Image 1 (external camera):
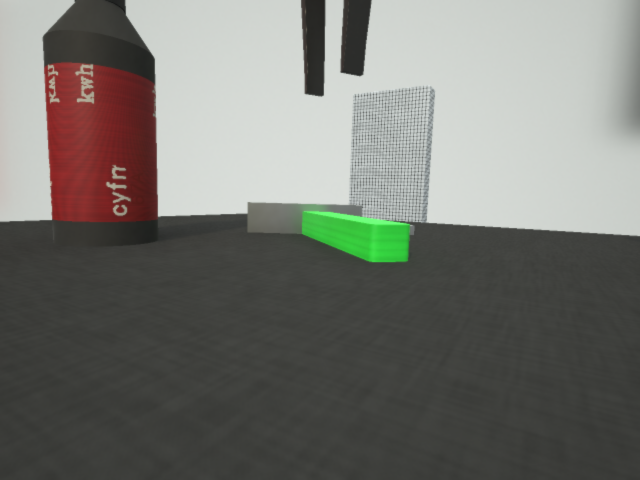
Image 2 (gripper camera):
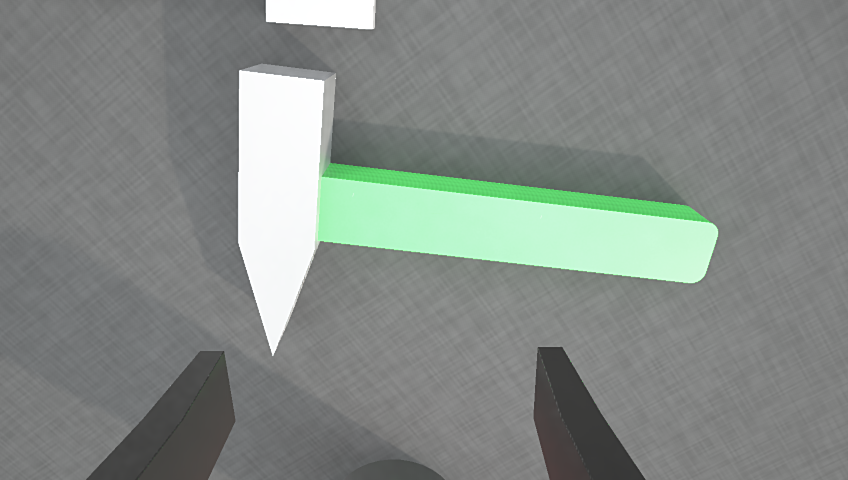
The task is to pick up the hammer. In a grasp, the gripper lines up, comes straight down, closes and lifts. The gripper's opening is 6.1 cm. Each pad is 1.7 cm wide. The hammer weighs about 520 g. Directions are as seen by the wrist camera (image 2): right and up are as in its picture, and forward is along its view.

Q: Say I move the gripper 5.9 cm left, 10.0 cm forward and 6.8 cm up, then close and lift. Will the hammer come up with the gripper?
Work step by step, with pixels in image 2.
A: Open fingertips: (160, 134) and (324, 132)
Their height above the table: 0.6 cm
Way in: a finger hits the hammer at (312, 118).
Answer: No.
